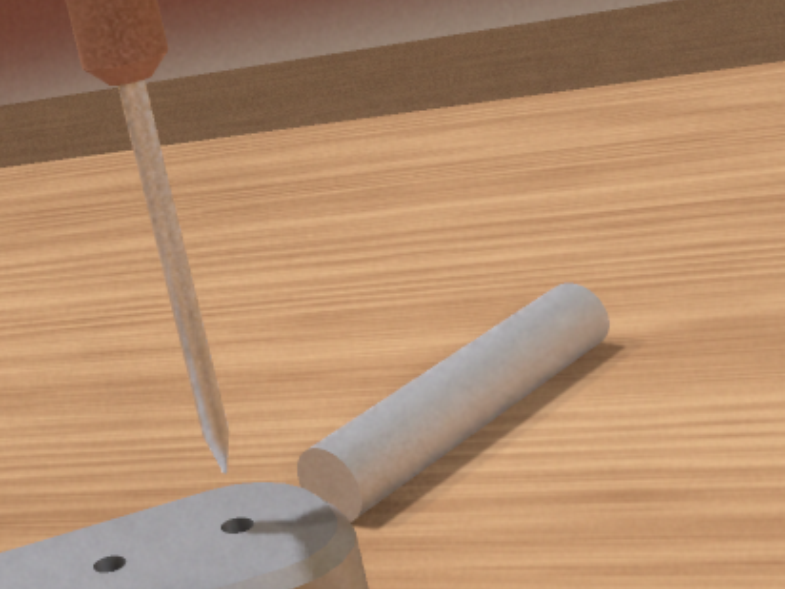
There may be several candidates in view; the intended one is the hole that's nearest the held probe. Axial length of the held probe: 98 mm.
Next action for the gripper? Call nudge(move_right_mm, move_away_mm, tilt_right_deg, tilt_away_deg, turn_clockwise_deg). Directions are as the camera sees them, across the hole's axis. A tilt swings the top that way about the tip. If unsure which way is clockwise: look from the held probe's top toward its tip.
nudge(0.0, 0.4, 0, -1, 0)
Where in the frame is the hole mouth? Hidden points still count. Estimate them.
[237, 525]
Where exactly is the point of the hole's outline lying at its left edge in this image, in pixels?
[220, 528]
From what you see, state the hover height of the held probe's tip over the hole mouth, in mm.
5.1 mm
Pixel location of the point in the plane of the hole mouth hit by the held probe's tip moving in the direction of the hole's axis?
[238, 527]
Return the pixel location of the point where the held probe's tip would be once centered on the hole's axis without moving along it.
[224, 470]
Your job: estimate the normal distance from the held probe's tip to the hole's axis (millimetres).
0.4 mm
